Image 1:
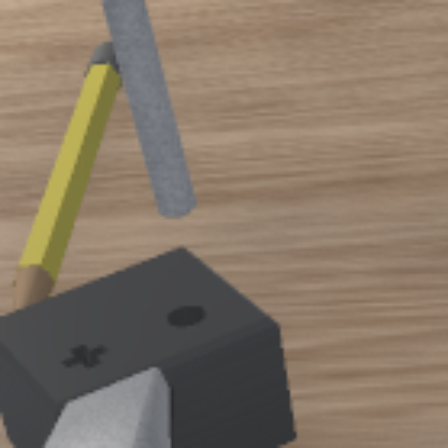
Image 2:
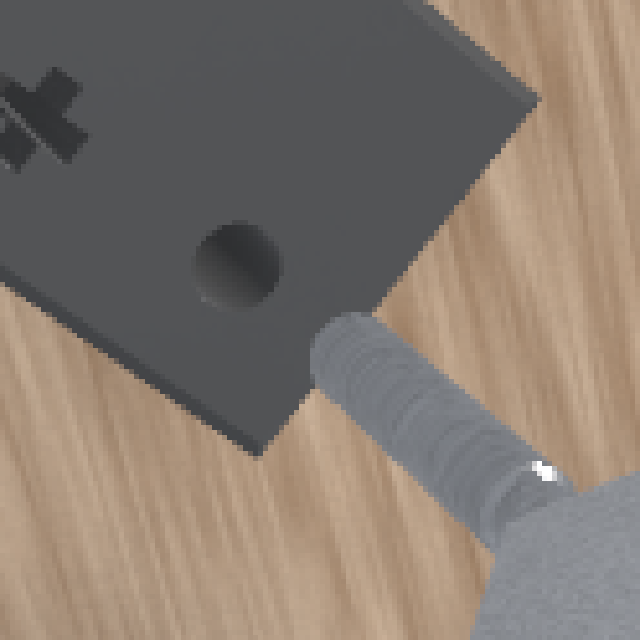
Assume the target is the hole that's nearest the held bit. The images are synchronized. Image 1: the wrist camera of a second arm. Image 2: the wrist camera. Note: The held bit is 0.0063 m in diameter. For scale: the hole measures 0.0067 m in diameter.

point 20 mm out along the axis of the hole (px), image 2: (327, 355)
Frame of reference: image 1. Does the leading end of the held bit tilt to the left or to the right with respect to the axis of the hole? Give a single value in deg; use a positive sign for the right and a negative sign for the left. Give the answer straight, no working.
3.8
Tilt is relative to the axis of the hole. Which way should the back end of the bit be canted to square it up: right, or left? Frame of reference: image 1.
It should be canted right.
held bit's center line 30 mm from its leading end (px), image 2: (502, 490)
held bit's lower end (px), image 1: (178, 210)
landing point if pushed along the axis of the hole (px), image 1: (196, 309)
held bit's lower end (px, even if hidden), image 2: (350, 355)
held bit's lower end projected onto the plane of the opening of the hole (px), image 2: (268, 276)
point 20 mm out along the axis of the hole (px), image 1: (165, 205)
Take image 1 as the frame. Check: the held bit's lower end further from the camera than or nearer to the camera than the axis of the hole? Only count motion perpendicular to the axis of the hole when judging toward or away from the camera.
further
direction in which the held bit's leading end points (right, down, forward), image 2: [-0.39, -0.35, 0.85]
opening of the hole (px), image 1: (186, 316)
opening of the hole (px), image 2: (237, 267)
